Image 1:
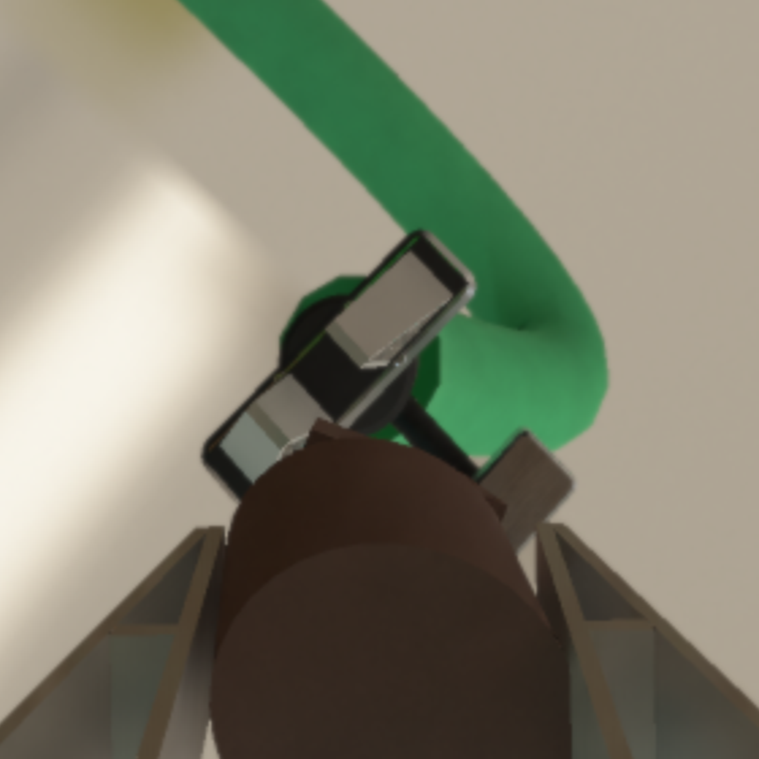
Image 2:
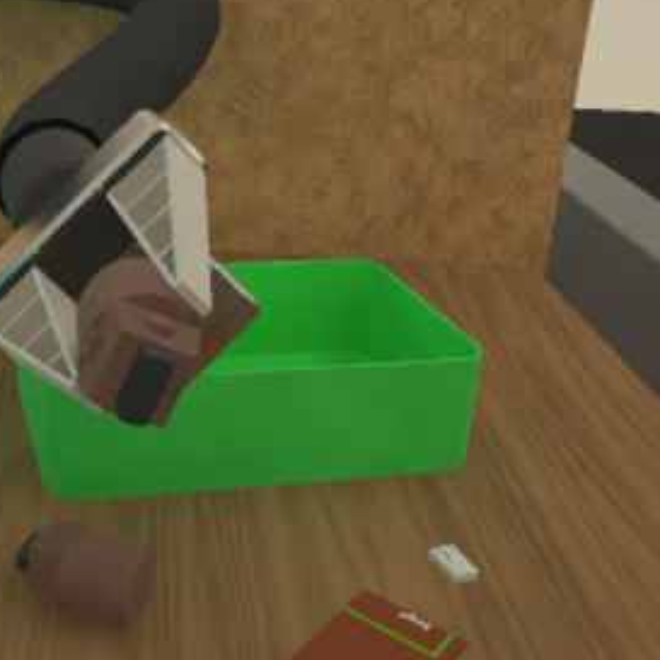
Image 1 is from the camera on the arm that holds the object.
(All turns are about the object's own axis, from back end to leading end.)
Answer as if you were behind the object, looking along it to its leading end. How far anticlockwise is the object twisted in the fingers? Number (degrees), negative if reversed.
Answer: -23
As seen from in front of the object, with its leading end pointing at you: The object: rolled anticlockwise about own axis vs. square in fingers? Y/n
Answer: Yes
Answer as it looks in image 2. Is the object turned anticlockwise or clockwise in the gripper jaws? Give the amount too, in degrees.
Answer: Anticlockwise, 23°
